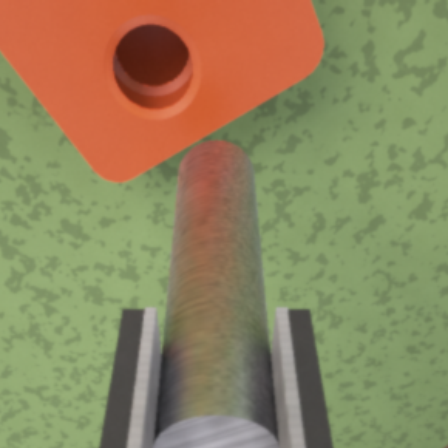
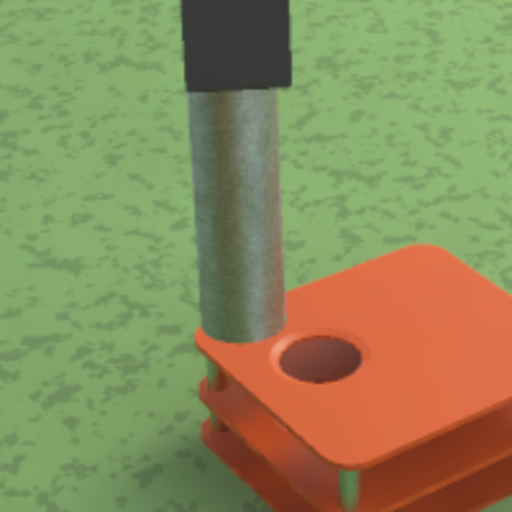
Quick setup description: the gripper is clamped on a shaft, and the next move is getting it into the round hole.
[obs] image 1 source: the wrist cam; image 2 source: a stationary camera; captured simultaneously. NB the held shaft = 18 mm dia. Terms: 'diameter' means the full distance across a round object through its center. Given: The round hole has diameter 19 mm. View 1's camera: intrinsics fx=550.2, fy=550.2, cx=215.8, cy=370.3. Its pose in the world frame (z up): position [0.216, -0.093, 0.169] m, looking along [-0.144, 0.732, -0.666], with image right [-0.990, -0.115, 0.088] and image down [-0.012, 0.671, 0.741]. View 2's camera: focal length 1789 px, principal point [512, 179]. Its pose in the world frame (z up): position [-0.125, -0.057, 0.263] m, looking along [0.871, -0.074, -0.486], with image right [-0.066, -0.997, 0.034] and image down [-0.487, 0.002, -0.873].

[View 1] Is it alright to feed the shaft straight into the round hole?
No. Tilt the shaft's tail end 5° right, pivoting on its tip. Move the shaft 12.0 mm left and 18.0 mm closer to the camera. Then slide it straight in.
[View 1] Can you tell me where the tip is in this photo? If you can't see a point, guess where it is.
[216, 177]
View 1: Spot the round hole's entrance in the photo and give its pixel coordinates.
[153, 70]
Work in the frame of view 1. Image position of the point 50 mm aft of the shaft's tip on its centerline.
[216, 321]
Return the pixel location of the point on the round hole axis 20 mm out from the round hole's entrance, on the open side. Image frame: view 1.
[154, 106]
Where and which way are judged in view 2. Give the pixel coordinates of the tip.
[243, 323]
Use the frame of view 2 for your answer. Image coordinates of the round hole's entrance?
[320, 355]
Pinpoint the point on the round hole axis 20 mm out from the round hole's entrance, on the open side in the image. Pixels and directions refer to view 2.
[318, 281]
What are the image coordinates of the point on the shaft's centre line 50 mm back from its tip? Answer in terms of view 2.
[233, 106]
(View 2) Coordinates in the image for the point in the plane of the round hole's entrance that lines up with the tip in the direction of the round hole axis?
[247, 396]
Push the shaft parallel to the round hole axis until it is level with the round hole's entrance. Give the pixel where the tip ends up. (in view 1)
[209, 139]
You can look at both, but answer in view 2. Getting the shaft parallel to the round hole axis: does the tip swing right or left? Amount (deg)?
0°
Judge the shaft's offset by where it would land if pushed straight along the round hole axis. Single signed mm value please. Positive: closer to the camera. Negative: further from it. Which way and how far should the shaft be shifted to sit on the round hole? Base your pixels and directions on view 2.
-14.1
